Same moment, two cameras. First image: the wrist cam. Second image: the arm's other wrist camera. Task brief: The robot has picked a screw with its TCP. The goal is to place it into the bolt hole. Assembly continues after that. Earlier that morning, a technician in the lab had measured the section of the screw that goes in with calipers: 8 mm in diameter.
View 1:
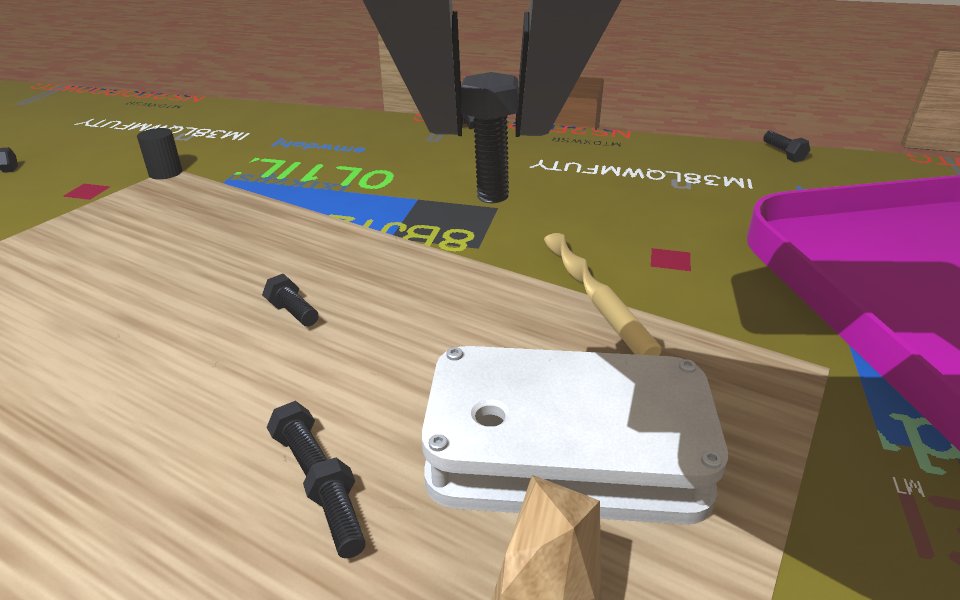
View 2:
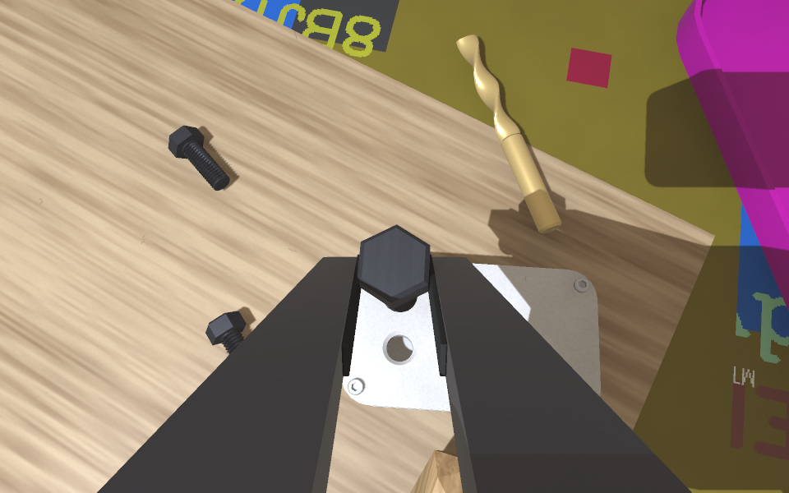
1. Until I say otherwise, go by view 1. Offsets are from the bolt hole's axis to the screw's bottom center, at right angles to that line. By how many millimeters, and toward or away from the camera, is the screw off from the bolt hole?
3 mm away from the camera.

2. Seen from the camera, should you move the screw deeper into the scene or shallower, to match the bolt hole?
Shallower

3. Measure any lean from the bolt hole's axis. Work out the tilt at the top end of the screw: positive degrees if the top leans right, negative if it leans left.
-2°
